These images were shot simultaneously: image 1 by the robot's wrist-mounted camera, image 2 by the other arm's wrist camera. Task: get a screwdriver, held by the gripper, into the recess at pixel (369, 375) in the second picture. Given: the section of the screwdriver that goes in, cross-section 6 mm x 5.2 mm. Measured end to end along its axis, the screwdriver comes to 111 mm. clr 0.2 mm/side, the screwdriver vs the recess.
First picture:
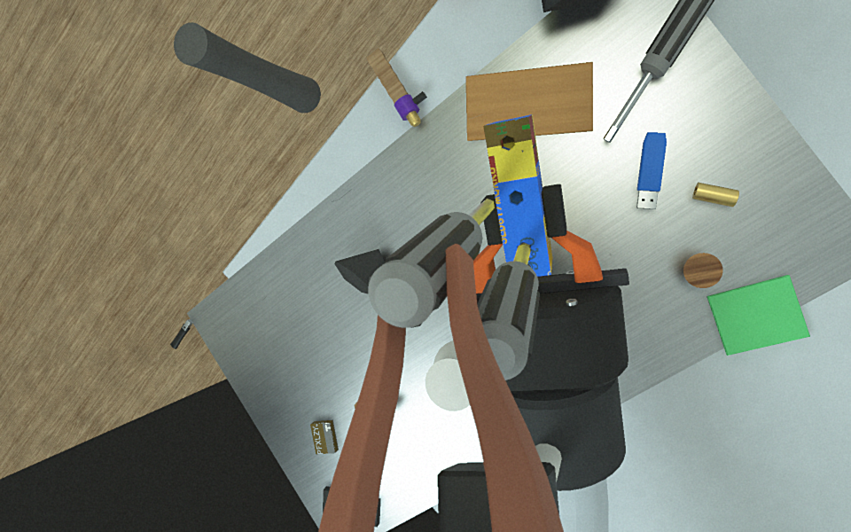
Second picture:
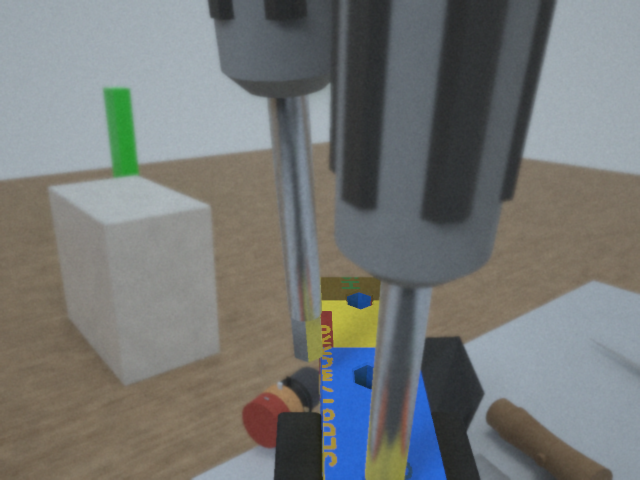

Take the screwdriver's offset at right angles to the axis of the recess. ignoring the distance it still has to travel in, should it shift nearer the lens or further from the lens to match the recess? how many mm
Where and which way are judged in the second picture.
further from the lens, 1.2 mm
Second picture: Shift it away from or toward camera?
Away
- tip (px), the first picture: (488, 205)
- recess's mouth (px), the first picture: (516, 197)
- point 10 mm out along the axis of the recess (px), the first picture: (513, 202)
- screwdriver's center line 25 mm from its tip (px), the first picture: (475, 218)
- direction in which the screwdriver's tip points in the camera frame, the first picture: [0.31, -0.31, 0.90]
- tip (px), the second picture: (308, 352)
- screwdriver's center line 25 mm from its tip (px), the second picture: (299, 237)
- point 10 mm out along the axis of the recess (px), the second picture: (372, 335)
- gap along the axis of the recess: 6.1 mm
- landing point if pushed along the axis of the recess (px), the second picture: (308, 376)
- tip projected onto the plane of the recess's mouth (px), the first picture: (490, 202)
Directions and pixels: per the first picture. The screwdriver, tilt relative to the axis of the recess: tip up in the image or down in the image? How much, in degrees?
0.7 degrees up
